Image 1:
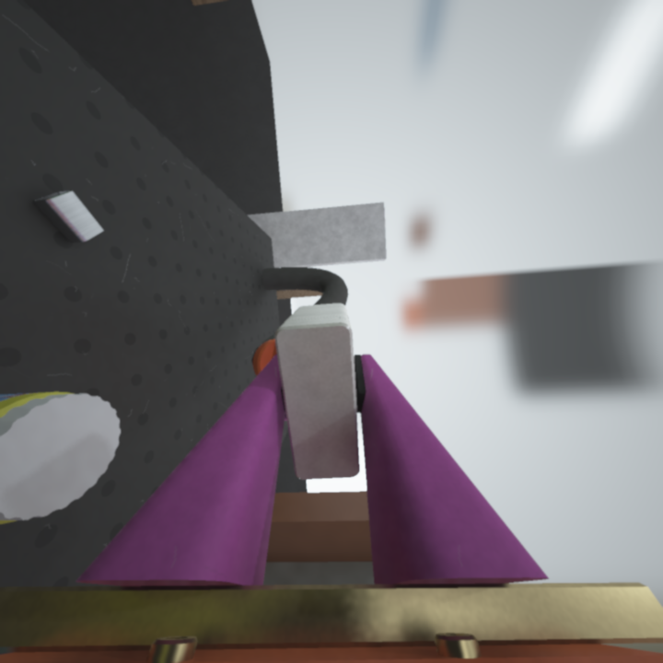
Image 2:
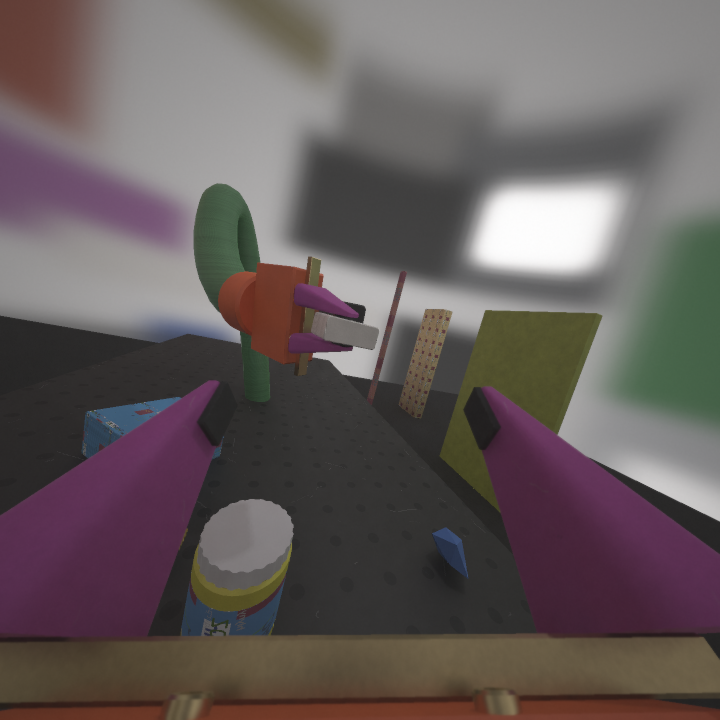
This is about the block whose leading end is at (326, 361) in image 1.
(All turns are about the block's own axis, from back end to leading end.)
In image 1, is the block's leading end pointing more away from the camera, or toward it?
away
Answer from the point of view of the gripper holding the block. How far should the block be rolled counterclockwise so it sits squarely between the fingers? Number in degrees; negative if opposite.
-6
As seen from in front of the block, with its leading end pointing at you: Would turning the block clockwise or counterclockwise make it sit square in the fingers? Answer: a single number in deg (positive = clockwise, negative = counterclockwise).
-6
